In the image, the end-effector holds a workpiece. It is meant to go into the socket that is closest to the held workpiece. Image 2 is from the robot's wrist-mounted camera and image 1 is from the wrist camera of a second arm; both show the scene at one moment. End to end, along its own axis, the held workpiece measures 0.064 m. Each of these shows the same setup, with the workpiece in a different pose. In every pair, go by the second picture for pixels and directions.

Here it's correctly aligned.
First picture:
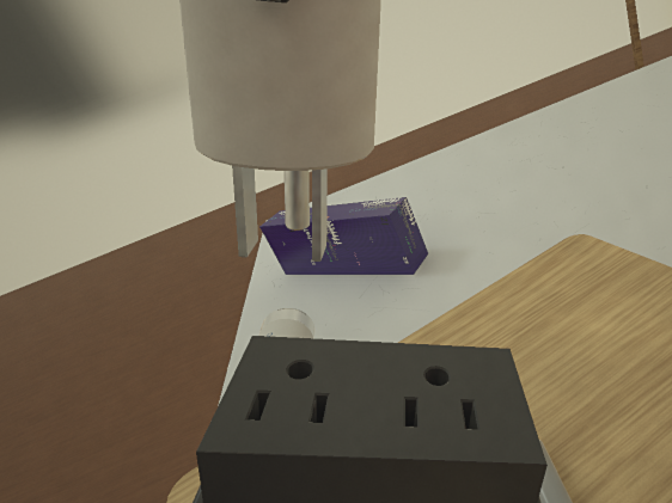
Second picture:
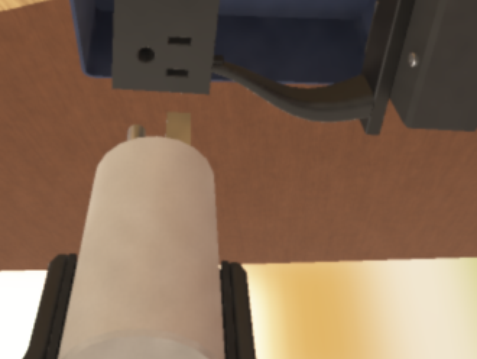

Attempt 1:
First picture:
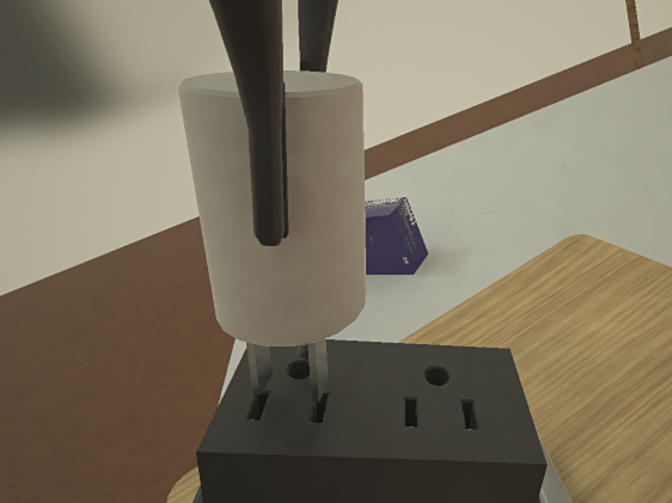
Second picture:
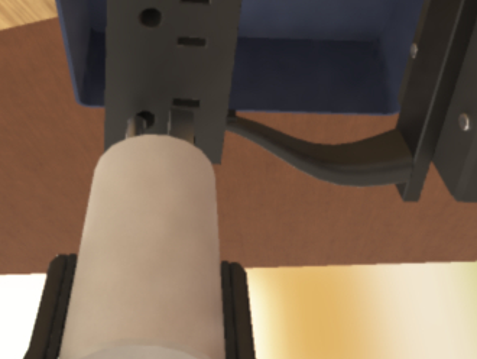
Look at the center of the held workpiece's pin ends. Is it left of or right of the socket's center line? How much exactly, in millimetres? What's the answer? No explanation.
2.2 mm left
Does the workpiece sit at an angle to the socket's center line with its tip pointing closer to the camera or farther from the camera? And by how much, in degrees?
3 degrees closer
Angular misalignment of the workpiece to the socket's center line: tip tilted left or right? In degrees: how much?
0 degrees
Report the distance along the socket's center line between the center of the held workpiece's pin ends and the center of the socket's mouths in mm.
2.7 mm
